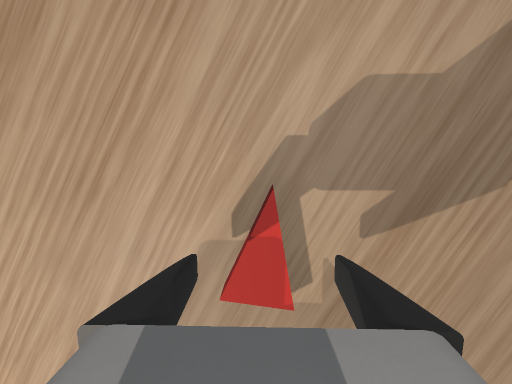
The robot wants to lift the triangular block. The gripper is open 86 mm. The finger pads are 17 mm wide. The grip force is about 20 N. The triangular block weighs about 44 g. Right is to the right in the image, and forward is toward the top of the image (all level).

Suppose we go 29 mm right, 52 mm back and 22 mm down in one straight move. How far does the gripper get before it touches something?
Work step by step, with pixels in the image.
Path of the gripper's tip: [265, 267] to [304, 320]
Height above the table: 33 mm to 11 mm
After 31 mm, a finger hits the triangular block at [219, 299].
Answer: About 31 mm
